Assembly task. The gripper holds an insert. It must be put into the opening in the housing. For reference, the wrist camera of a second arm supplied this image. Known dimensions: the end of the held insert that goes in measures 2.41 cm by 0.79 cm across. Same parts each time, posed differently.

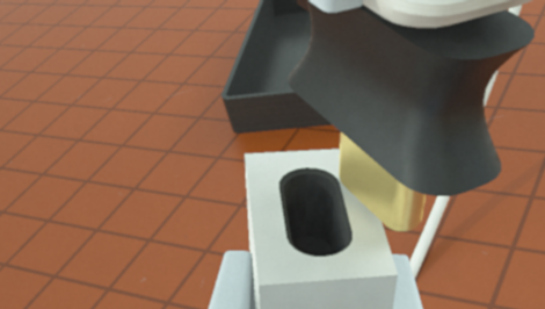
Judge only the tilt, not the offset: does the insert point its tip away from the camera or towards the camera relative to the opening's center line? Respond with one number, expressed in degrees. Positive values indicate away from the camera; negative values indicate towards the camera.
0
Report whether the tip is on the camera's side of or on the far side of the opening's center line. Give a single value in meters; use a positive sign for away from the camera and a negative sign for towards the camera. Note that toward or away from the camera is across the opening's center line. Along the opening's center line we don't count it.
0.003
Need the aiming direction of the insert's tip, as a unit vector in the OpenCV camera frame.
[-0.04, 0.72, 0.70]
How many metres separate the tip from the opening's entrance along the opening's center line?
0.001 m

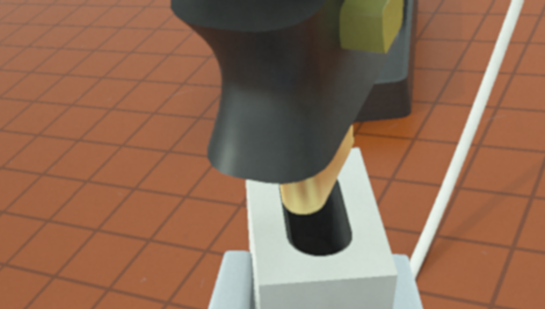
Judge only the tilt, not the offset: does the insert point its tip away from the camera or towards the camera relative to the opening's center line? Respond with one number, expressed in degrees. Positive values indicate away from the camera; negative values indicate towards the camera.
4
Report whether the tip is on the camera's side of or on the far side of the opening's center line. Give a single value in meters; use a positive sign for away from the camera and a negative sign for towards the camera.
-0.004
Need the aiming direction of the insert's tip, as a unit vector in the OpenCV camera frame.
[0.06, 0.66, 0.75]
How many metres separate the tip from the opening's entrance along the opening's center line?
0.012 m

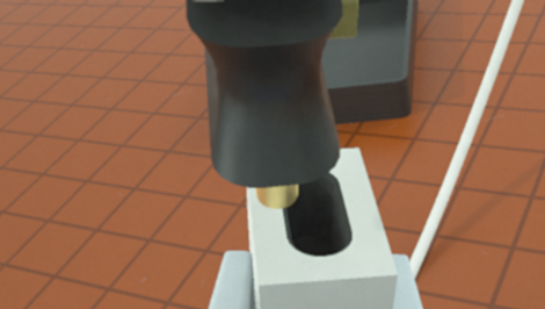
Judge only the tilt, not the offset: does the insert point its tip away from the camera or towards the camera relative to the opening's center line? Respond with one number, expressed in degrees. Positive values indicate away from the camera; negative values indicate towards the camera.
8
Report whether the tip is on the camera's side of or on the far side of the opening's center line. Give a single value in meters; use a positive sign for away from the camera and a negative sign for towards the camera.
-0.001
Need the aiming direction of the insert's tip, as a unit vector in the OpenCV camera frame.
[0.00, 0.62, 0.78]
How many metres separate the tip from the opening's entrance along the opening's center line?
0.011 m

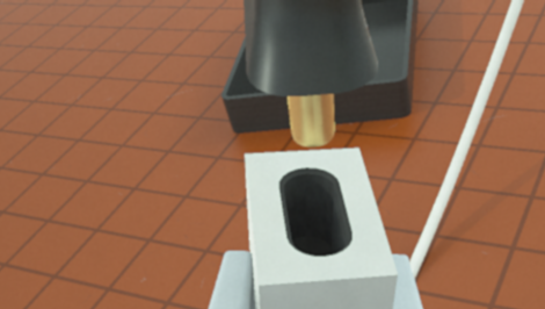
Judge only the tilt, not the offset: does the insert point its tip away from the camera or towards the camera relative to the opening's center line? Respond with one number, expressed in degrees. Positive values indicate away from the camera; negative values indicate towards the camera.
2
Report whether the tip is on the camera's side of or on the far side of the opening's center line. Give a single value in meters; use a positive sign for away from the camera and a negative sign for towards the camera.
0.005
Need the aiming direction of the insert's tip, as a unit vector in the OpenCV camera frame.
[0.03, 0.69, 0.72]
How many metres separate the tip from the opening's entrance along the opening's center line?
0.020 m

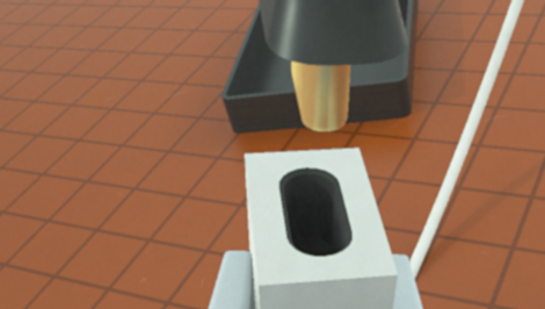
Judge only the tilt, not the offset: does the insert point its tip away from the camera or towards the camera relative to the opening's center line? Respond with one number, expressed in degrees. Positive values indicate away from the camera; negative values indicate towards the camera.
0
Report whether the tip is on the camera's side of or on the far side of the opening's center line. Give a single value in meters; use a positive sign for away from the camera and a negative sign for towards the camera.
-0.001
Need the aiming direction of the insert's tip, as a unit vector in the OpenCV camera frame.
[-0.04, 0.72, 0.69]
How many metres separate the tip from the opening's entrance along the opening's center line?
0.026 m

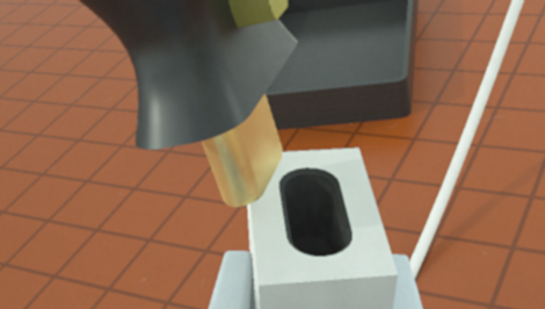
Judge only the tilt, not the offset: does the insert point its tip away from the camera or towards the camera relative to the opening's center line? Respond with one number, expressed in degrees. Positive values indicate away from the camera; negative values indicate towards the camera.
-11
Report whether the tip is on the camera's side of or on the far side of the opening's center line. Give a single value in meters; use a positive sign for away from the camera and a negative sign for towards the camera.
0.001
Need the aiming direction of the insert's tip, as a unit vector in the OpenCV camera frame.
[0.24, 0.81, 0.54]
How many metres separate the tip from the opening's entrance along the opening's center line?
0.007 m

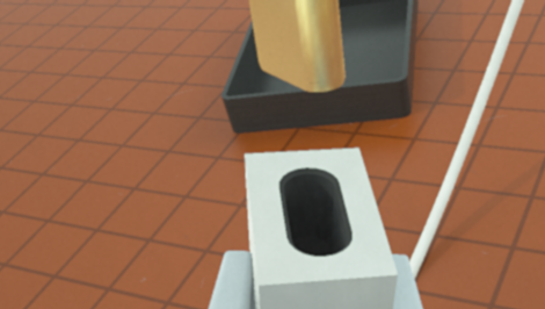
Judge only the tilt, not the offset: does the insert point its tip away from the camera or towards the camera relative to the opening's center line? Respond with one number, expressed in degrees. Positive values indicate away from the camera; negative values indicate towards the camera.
-10
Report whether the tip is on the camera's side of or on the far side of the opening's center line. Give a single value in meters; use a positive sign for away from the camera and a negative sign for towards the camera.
0.006
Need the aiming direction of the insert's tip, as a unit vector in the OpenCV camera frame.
[0.11, 0.82, 0.56]
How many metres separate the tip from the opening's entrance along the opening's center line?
0.027 m

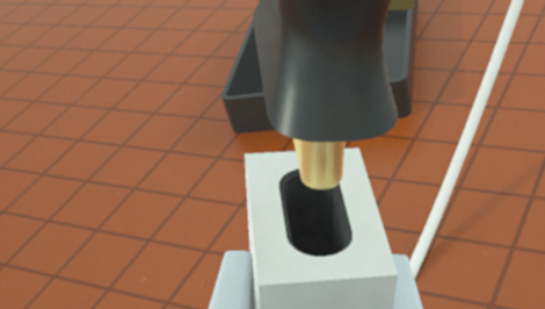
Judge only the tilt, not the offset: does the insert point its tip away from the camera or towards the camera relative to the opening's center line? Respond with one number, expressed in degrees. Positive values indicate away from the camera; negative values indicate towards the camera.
0
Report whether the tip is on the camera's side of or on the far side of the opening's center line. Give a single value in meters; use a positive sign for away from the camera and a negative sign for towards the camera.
0.000
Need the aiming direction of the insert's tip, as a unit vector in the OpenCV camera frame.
[-0.04, 0.72, 0.70]
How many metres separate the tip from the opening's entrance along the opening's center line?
0.014 m
